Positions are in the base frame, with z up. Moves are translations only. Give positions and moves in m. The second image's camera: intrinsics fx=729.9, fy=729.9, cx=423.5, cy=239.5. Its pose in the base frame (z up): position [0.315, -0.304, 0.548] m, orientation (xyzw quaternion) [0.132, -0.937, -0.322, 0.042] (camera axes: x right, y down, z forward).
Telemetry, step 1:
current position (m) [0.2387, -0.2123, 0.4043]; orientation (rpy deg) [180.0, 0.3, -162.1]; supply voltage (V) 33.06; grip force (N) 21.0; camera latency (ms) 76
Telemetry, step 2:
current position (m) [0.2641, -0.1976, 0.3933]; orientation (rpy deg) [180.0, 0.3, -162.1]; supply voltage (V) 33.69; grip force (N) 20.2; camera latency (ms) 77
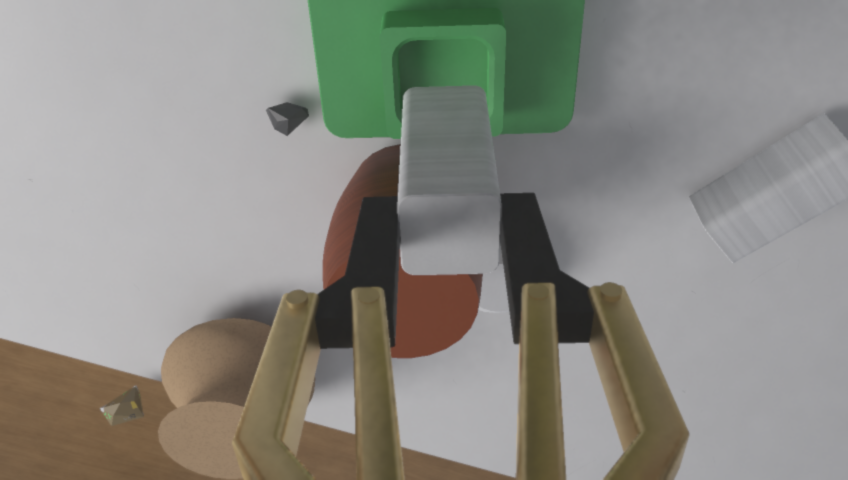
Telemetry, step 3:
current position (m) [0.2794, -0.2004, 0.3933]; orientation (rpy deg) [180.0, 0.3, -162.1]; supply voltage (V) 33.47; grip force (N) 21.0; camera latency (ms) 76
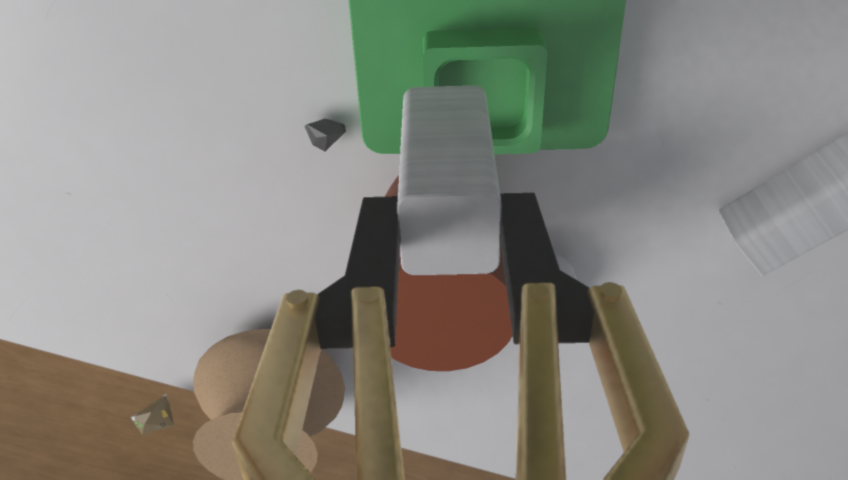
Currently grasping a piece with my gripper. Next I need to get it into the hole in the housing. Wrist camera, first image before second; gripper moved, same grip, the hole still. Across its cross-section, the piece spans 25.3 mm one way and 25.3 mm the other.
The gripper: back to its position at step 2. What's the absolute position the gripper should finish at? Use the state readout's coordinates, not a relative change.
[0.2641, -0.1976, 0.3933]
